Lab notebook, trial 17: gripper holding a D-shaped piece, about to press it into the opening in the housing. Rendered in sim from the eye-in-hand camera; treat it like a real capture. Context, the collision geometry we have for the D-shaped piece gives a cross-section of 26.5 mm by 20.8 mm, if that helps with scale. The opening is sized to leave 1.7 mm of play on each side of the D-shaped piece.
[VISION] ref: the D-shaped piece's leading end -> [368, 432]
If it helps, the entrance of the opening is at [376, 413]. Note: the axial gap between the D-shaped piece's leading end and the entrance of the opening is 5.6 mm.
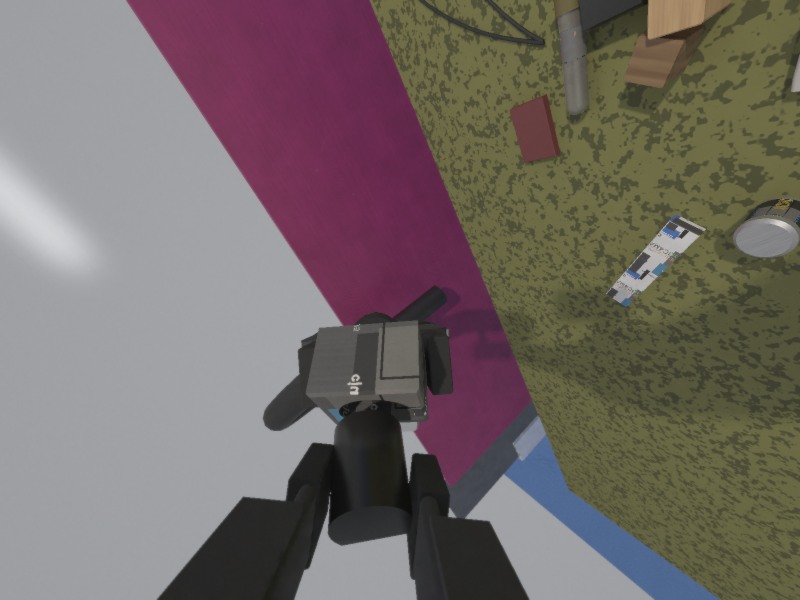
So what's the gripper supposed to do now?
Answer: Tilt the D-shaped piece's back end 6° to the left and 21° away from the viewer, pivoting on its leading end. Turn it 3° anticlockwise, as seen from its back end. Move the D-shaped piece 3.0 mm to the right and 5.7 mm toward the viewer. Then push it straight in.
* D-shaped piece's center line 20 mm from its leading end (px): [369, 483]
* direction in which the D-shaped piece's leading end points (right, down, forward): [-0.11, -0.52, 0.85]
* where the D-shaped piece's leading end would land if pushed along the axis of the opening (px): [369, 418]
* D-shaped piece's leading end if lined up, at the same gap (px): [376, 428]
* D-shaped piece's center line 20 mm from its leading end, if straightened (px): [363, 490]
